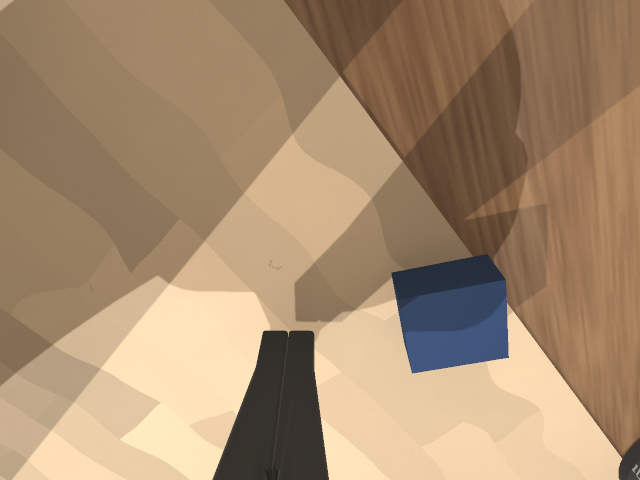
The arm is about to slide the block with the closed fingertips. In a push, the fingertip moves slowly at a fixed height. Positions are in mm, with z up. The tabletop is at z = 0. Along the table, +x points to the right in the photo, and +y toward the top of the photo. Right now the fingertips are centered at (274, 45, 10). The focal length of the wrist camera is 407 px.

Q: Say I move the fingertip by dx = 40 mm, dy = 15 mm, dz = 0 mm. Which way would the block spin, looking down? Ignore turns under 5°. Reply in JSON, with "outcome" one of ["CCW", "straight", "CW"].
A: {"outcome": "CW"}

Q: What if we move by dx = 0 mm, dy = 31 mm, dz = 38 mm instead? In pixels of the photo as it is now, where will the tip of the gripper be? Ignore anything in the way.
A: (267, 362)
